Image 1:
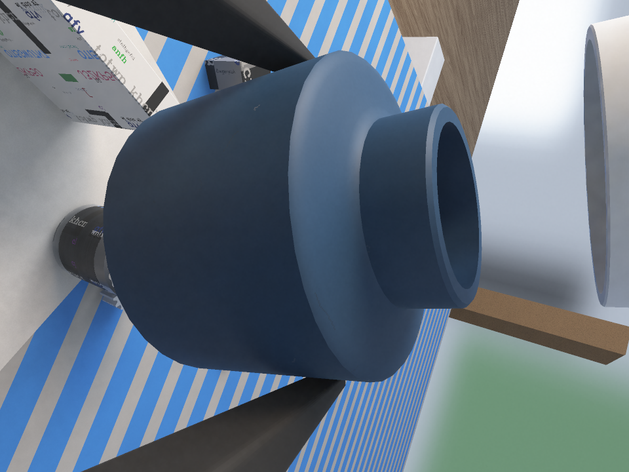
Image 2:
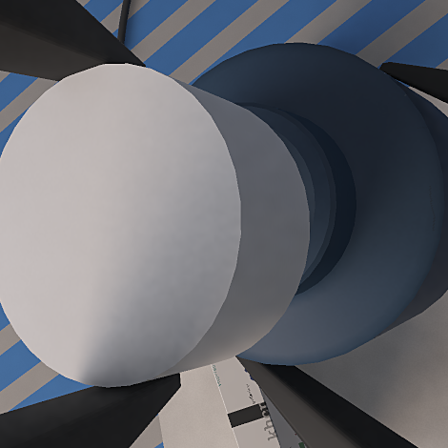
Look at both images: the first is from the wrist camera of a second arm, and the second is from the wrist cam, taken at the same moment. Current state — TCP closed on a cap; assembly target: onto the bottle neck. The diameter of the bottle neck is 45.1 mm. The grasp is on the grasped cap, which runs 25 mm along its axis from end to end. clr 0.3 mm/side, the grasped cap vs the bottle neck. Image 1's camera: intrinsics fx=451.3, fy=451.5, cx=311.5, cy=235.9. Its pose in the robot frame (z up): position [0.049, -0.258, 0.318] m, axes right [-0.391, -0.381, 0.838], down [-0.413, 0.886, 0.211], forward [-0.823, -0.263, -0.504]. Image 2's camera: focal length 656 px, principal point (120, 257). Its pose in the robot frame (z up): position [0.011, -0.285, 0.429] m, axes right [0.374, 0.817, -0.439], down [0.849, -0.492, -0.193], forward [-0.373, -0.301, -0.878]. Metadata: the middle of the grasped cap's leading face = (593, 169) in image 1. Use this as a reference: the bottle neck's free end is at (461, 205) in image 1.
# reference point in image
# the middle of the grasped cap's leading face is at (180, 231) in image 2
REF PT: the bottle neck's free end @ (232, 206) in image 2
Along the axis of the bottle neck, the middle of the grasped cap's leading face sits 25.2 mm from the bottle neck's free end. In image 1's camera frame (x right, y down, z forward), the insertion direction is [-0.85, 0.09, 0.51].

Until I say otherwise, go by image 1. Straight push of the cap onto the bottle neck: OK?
Not yet. Tilt the cap's tail end 3° up in the image, pivoting on its leading end. Move the cap 4 mm down in the image and 4 mm away from the camera. Then push it straight on.
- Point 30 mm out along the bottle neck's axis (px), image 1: (624, 185)
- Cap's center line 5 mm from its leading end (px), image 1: (625, 166)
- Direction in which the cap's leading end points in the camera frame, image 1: [-0.88, 0.05, 0.48]
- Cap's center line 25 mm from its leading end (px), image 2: (96, 225)
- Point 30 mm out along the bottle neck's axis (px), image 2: (157, 204)
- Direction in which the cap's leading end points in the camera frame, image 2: [0.60, 0.00, 0.80]
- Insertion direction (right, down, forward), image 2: [0.59, -0.05, 0.80]
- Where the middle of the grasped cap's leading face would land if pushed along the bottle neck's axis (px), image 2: (240, 229)
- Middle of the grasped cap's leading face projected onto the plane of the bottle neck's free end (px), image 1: (455, 189)
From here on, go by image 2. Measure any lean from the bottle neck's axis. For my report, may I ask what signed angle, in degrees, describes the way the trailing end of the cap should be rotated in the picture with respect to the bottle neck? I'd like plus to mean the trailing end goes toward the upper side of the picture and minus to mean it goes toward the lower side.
-3°
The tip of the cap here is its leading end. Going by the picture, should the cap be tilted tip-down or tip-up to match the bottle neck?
tip-up
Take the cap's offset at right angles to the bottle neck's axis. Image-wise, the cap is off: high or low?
Low
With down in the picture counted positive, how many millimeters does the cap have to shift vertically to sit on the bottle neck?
-5 mm
